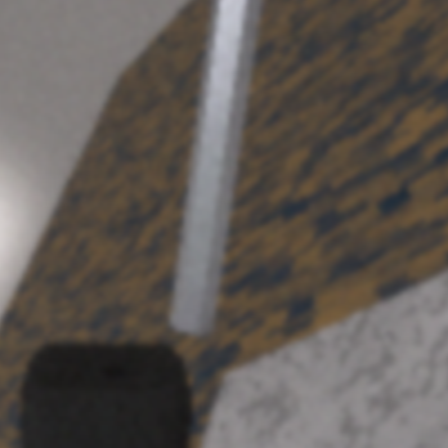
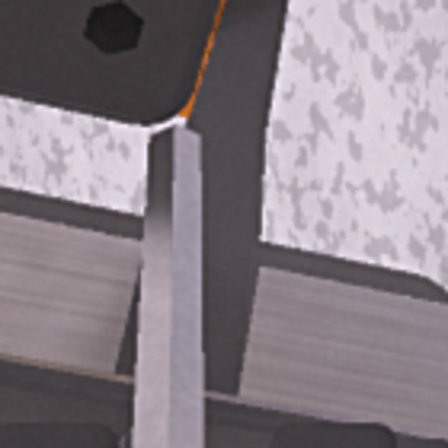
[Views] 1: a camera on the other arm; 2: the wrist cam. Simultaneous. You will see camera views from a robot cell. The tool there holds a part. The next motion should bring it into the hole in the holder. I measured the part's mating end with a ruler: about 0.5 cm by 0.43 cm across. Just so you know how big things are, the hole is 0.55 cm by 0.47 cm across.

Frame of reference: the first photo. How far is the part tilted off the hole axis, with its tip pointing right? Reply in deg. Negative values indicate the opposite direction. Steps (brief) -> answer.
Tip at [190, 329]
30 mm back along its center line: [229, 52]
If it were straight, that would be at [200, 50]
The difference has a component of 28.2 px right
At about 9.68 px/mm, that's 28.2 / 9.68 = 2.9 mm
Its rear end leans asin(2.9 / 30) = 6° that way, so its tip points left
=> -6
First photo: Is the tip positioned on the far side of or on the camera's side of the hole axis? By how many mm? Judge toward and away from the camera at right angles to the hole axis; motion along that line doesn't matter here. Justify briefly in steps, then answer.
The first photo: tip at [190, 329], hole at [123, 369]
The second photo: tip at [174, 146], hole at [113, 28]
Let g be the gap along the axis, d the offset away from the first photo's camera, and s the offset to the right in the first photo
s ≈ 8.0 mm
In the first photo it looks 4.7 mm out along the axis: 0.96 g + 0.28 d - 0.01 s = 4.7
In the second photo it looks 8.3 mm out along the axis: 0.36 g - 0.93 d = 8.3
Solving: g = 6.8 mm, d = -6.3 mm
=> Camera's side, 6.3 mm
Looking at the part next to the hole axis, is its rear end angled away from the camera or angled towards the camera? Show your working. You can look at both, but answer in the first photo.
If it were straight, the part would be seen about 76° from end-on
It's seen about 72° from end-on
Its rear end leans 76 - 72 = 4° towards the camera, so its tip points away from the camera
=> Towards
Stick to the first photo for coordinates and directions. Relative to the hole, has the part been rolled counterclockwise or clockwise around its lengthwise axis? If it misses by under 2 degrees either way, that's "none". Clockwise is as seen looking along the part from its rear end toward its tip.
Counterclockwise
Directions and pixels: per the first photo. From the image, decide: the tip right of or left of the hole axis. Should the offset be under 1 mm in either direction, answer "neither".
Right
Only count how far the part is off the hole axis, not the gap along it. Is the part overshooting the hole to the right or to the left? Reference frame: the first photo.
right
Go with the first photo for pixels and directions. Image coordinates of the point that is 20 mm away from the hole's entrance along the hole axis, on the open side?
[125, 207]
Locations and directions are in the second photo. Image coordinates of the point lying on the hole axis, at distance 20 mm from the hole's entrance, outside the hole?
[83, 116]
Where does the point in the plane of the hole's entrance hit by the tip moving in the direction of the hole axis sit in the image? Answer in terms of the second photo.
[180, 115]
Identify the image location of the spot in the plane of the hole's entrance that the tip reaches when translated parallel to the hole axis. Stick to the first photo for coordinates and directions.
[188, 386]
